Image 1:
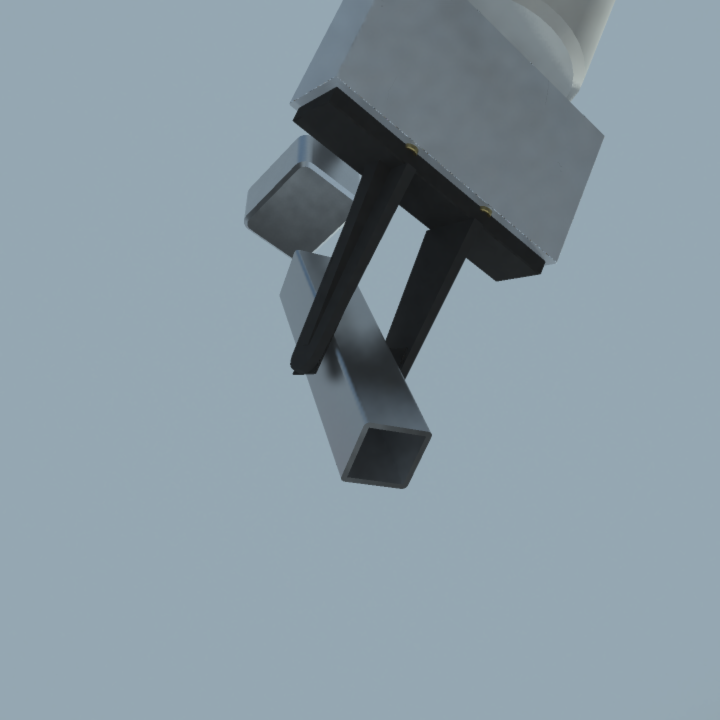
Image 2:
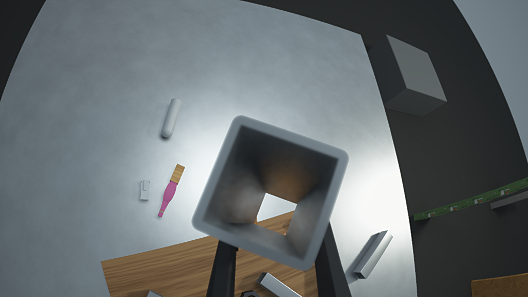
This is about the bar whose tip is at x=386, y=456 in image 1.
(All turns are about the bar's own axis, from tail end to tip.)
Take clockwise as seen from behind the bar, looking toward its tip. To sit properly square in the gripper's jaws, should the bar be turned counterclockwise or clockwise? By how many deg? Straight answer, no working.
counterclockwise, 21 deg
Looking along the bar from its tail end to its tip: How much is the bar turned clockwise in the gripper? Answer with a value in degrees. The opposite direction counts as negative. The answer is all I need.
21
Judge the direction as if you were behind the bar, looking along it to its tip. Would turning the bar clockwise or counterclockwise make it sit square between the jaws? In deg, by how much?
counterclockwise, 21 deg
